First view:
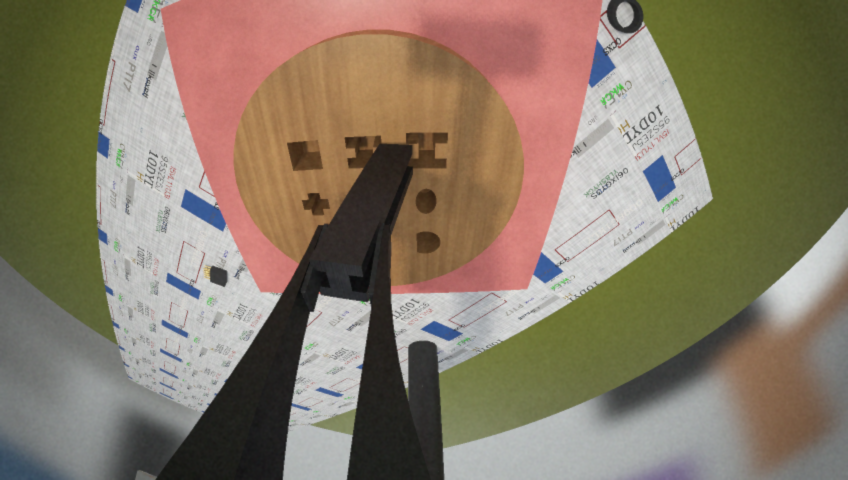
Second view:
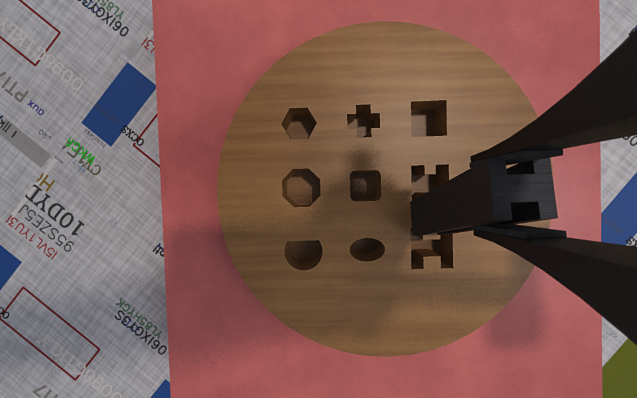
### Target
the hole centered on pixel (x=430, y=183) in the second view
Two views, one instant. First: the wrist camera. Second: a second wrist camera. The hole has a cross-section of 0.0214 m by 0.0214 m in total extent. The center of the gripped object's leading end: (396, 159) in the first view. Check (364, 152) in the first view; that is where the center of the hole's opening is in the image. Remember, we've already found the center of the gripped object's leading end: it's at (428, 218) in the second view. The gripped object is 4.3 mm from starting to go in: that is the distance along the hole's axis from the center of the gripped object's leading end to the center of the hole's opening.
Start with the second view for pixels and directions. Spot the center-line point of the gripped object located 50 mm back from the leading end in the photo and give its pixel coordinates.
(463, 207)

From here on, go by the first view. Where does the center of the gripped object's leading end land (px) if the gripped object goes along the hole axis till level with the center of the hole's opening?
(396, 155)

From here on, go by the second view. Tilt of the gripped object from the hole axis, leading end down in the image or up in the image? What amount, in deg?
Down, 11°

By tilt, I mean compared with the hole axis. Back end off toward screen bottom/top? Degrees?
Toward screen top, 11°

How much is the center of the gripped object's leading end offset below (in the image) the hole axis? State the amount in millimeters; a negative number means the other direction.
+19

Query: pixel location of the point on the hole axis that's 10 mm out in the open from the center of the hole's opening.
(435, 183)

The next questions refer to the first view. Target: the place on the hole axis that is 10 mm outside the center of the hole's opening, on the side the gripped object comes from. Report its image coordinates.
(362, 160)

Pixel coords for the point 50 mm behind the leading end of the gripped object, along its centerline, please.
(373, 207)

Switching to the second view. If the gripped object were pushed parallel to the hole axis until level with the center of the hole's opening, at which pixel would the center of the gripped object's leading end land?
(426, 217)

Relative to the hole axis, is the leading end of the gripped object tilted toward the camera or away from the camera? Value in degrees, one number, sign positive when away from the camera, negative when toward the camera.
0
